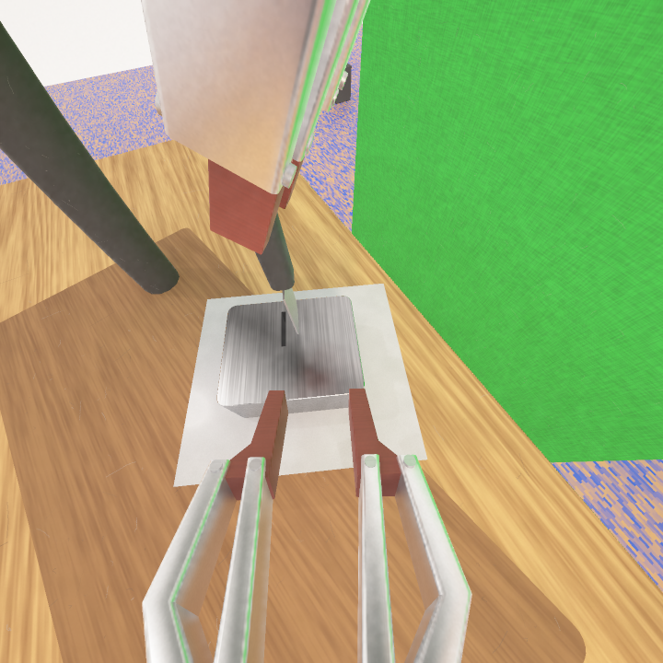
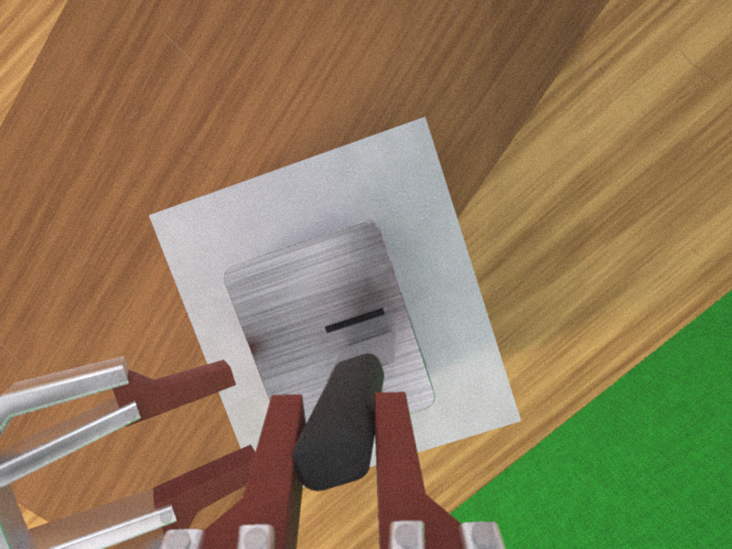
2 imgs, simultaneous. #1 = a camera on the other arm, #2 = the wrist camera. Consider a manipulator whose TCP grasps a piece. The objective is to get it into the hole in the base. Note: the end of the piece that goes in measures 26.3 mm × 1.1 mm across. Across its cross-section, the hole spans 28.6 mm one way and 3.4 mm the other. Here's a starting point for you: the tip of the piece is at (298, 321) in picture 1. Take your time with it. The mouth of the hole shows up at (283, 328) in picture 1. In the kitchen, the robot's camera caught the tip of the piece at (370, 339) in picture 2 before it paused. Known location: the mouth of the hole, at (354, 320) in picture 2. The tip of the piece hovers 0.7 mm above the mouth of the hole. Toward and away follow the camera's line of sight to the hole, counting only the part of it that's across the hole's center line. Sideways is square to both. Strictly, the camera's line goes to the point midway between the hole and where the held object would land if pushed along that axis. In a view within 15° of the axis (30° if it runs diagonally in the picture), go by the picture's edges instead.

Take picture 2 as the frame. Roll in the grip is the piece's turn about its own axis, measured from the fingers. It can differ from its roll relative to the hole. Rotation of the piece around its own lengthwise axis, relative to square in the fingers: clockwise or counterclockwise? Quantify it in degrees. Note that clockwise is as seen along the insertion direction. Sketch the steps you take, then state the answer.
Across its tip, its midline runs from (349, 346) to (391, 332)
Square in the fingers, that would run from (348, 339) to (392, 339)
So it's rolled about 19° counterclockwise
=> counterclockwise, 19°
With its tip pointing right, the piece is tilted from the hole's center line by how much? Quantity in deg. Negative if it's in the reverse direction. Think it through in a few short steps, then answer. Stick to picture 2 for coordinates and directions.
Tip at (370, 339)
50 mm back along its center line: (359, 373)
If it were straight, that would be at (366, 375)
The difference has a component of 7.6 px left
At about 2.76 px/mm, that's 7.6 / 2.76 = 2.8 mm
Its back end leans asin(2.8 / 50) = 3° that way, so its tip points right
=> 3
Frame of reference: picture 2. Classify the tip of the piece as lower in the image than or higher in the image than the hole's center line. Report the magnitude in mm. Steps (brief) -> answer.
Tip at (370, 339), hole at (354, 320)
Gap along the axis ≈ 0.7 mm
Pushed straight in, it lands at (370, 339)
Its miss has a component of 18.6 px down in the image
Scale that way ≈ 2.11 px/mm
Offset = 18.6 / 2.11 = 8.8 mm
=> lower, 8.8 mm
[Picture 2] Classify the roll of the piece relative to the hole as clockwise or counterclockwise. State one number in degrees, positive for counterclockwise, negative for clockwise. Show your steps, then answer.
Across its tip, its midline runs from (349, 346) to (391, 332)
Matched to the hole, that would run from (349, 346) to (391, 333)
So it's rolled about 1° counterclockwise
=> 1
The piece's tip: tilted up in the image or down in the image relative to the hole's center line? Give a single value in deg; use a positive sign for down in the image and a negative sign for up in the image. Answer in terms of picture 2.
1
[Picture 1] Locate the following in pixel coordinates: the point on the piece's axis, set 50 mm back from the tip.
(282, 278)
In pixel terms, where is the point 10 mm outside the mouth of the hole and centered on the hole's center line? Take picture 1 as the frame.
(280, 321)
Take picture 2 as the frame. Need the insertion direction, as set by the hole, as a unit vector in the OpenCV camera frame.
[0.03, -0.14, 0.99]
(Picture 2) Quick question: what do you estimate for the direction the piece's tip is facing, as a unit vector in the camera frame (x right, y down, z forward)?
[0.09, -0.12, 0.99]
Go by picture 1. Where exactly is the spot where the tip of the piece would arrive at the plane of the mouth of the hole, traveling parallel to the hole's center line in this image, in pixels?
(298, 322)
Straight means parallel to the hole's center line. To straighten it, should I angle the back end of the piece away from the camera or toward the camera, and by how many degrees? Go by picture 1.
Away from the camera, 2 degrees
